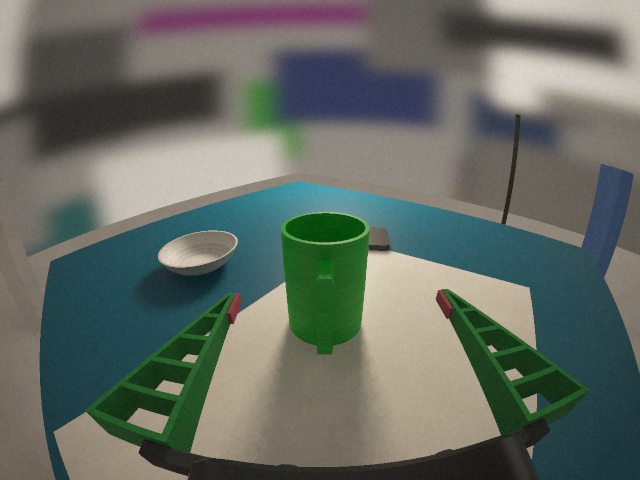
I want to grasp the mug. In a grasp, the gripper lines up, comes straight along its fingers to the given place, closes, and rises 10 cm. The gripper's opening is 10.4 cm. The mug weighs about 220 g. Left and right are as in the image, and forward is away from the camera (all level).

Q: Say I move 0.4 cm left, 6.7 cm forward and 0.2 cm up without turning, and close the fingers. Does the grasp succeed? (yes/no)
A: no

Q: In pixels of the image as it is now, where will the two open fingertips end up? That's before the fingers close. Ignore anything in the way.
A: (258, 241) and (398, 240)
